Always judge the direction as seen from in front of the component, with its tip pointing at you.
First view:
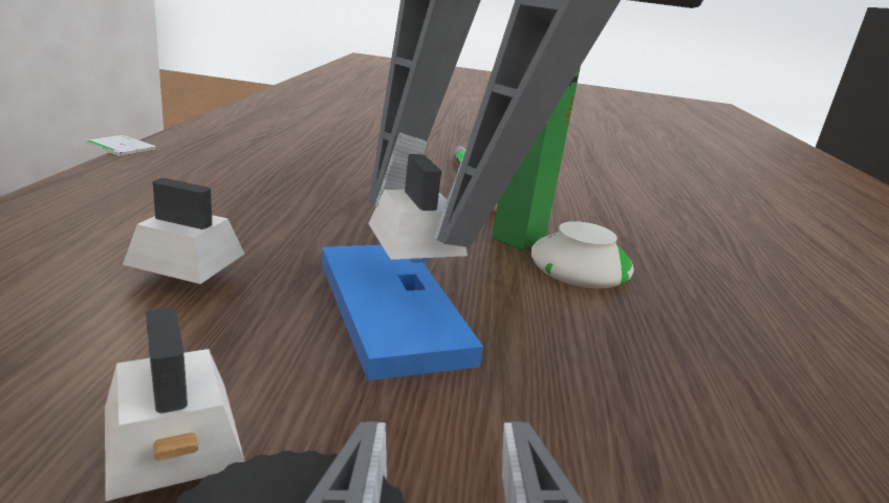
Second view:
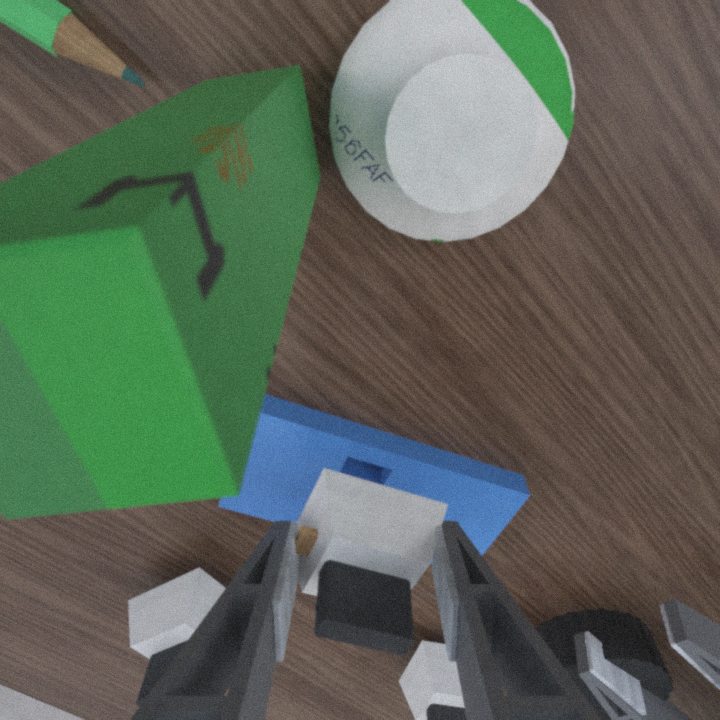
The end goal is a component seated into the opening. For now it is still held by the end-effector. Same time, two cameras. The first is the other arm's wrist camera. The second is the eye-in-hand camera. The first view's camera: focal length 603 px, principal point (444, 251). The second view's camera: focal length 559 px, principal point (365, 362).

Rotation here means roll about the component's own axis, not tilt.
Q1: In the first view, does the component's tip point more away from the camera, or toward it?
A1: away

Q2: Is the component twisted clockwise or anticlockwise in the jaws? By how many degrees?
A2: 22° anticlockwise

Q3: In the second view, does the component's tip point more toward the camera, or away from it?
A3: away
